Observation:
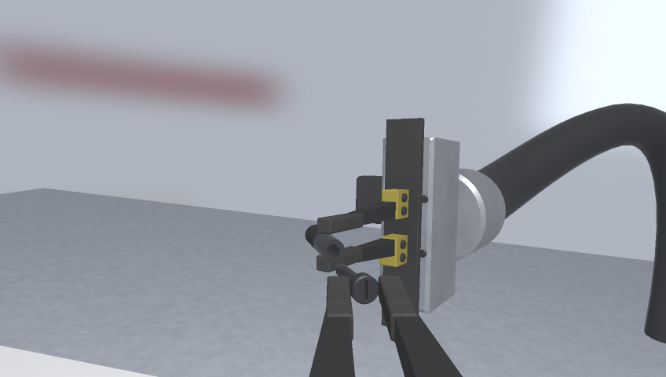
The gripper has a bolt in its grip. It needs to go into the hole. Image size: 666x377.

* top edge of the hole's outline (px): [333, 244]
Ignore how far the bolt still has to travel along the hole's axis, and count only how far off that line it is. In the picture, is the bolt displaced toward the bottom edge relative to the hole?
Yes
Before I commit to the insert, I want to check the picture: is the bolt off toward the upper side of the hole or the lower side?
It's off toward the lower side in the picture.
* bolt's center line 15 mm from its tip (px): [353, 280]
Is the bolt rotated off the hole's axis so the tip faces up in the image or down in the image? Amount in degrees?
2° down
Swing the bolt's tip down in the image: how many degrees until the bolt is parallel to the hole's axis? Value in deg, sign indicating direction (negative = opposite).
-2
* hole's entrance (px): [333, 251]
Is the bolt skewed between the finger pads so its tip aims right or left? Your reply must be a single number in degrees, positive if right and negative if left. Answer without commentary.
-16
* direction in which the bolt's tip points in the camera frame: [-0.26, -0.06, 0.96]
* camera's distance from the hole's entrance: 19.1 cm
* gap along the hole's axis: 22.2 mm
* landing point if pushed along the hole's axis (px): [327, 256]
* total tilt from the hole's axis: 2°
